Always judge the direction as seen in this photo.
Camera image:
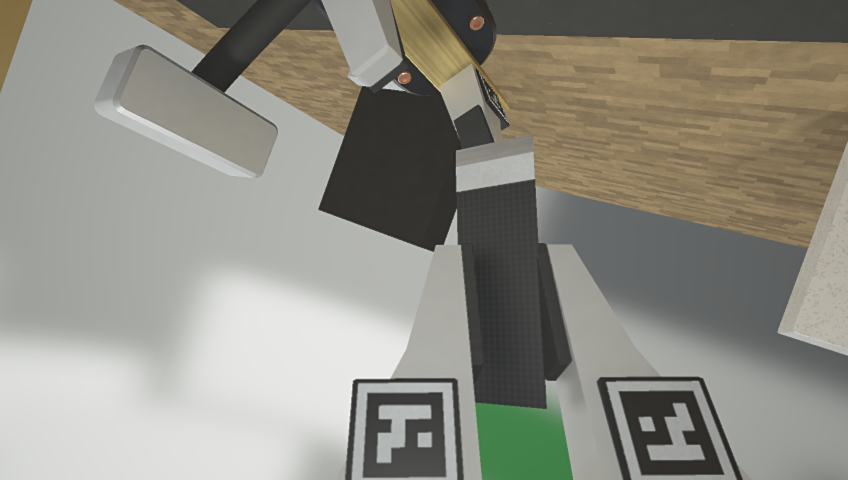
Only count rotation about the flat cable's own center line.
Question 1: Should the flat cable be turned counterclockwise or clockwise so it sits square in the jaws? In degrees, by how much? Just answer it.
clockwise, 30°
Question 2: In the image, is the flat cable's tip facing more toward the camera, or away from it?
away
